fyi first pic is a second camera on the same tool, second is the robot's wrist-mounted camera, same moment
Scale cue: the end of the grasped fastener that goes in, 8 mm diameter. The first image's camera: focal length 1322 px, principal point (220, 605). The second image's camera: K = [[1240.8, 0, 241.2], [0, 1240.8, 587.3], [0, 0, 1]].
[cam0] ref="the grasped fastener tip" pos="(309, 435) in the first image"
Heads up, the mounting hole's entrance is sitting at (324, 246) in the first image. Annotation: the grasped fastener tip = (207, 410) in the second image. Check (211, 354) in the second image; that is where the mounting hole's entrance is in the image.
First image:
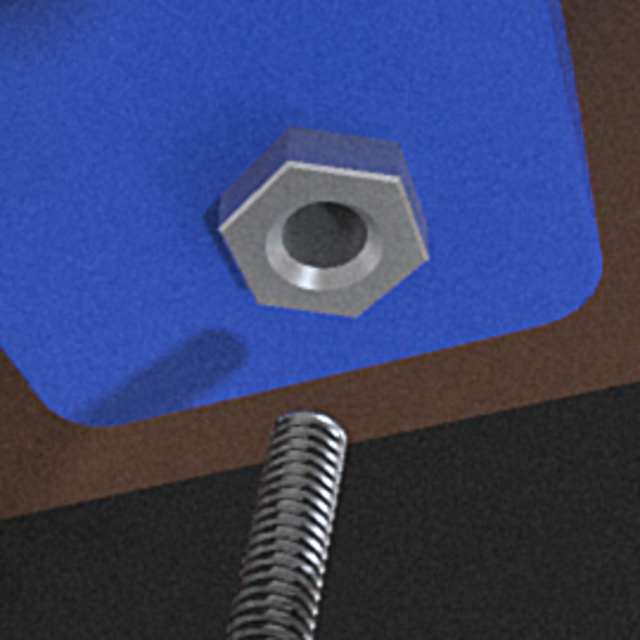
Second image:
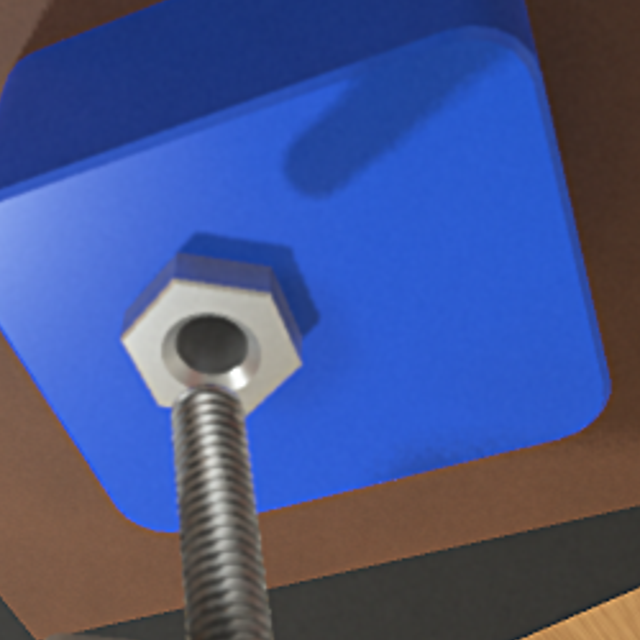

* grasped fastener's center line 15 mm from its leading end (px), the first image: (286, 551)
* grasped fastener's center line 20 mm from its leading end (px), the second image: (221, 550)
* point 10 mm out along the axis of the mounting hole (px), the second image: (205, 408)
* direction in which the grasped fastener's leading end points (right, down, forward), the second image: [-0.09, -0.77, 0.63]
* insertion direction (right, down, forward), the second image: [0.05, -0.75, 0.66]
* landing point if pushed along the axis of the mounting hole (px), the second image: (217, 302)
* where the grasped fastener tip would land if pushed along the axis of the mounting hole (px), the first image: (311, 300)

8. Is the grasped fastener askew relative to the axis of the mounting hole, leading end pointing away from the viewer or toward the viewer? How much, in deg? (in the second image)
toward, 1 degree

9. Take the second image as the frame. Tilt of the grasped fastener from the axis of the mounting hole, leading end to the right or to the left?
left

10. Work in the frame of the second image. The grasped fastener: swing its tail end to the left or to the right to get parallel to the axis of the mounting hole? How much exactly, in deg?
left, 8 degrees

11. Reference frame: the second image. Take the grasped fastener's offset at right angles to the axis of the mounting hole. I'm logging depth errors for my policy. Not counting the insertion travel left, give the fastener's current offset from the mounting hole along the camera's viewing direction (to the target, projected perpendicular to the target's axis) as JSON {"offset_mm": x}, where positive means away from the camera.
{"offset_mm": -7.7}

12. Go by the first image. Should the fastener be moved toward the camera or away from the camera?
toward the camera

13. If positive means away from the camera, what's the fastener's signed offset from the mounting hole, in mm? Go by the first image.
+7.6 mm
